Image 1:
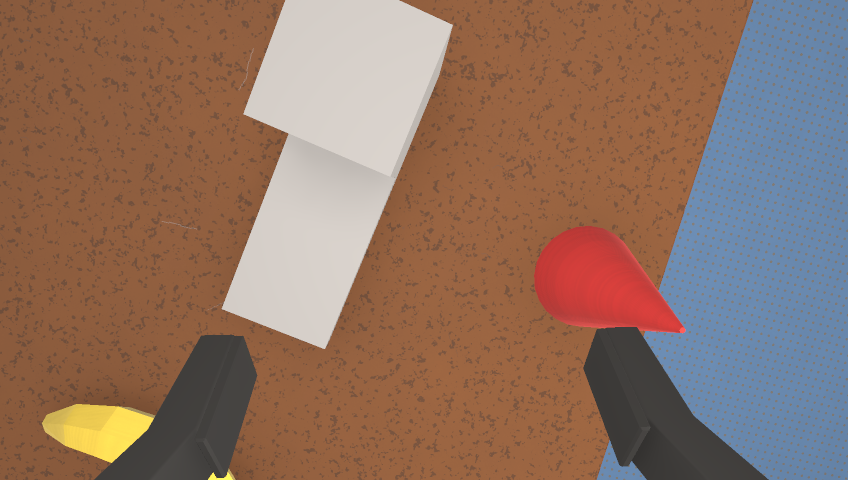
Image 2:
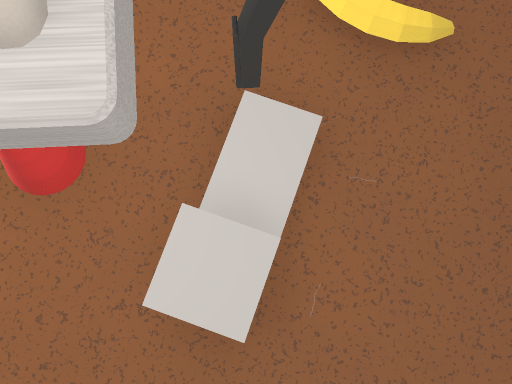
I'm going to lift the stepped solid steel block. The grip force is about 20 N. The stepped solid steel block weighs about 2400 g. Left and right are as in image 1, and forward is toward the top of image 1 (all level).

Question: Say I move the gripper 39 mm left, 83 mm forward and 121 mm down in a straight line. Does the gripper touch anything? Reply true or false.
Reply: true
